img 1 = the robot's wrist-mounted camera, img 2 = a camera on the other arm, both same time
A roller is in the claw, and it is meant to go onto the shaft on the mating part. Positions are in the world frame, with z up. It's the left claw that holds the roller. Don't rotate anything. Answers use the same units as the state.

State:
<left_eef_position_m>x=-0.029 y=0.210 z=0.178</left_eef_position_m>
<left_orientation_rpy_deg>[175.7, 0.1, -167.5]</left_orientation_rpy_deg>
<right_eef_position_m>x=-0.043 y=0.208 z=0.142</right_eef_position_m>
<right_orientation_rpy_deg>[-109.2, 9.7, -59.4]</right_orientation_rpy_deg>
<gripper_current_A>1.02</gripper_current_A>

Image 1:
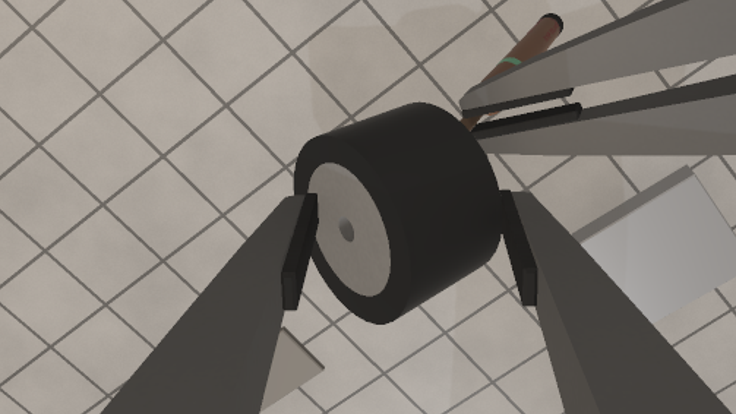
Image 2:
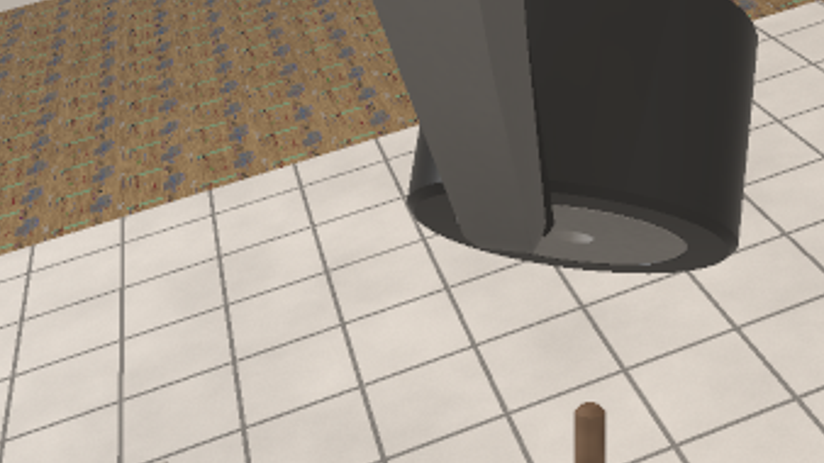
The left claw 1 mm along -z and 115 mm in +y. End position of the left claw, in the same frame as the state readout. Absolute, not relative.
x=-0.029 y=0.325 z=0.177
